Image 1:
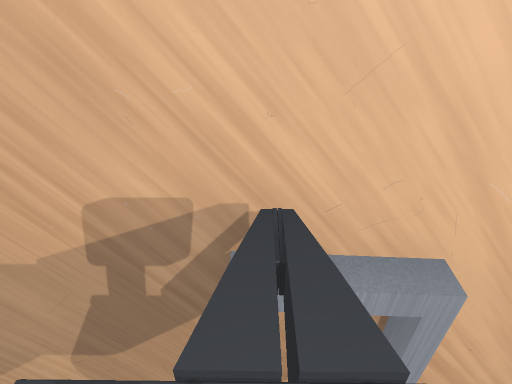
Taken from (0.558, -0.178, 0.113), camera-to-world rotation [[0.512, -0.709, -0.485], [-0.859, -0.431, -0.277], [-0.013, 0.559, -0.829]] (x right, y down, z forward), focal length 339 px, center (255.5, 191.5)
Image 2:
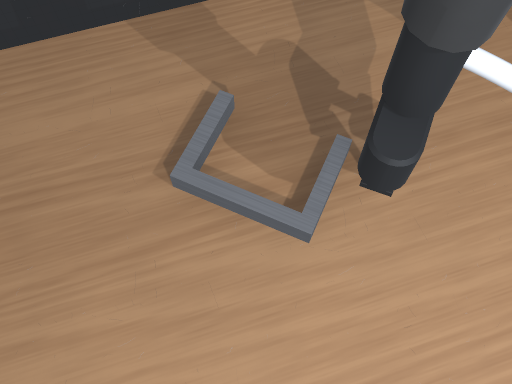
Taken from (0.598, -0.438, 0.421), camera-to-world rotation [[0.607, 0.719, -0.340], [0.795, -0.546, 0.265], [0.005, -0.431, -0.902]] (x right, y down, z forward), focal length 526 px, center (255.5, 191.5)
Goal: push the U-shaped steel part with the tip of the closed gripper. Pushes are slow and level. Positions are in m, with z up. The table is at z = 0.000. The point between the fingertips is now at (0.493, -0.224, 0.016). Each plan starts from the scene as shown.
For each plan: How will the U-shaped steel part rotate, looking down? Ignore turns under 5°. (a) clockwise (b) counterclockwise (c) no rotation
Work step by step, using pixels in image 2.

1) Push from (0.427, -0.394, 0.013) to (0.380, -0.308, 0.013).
Center of mass: (255, 176)
Path: (171, 226) to (222, 135)
Looking along the push, its line passes 0.044 m left of the center of mass.
Pushing on the left turns it clockwise.
Answer: a

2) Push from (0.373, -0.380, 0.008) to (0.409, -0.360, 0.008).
Center of mass: (255, 176)
Path: (152, 173) to (193, 190)
Looking along the push, its line passes 0.034 m right of the center of mass.
Pushing on the right turns it counterclockwise.
Answer: b

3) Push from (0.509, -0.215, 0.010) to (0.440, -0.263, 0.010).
Center of mass: (255, 176)
Path: (395, 181) to (303, 156)
Looking along the push, its line passes 0.032 m right of the center of mass.
Pushing on the right turns it counterclockwise.
Answer: b

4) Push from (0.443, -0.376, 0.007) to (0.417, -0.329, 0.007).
Center of mass: (255, 176)
Path: (200, 231) to (228, 179)
Looking along the push, its line passes 0.022 m left of the center of mass.
Pushing on the left turns it clockwise.
Answer: a

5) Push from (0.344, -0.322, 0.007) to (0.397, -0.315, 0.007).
Center of mass: (255, 176)
Path: (187, 119) to (226, 154)
Looking along the push, its line passes 0.002 m right of the center of mass.
That leaves almost no lever to turn it.
Answer: c

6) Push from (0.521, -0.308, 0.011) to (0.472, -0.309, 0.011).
Center of mass: (255, 176)
Path: (323, 253) to (285, 209)
Looking along the push, its line passes 0.001 m left of the center of mass.
That leaves almost no lever to turn it.
Answer: c
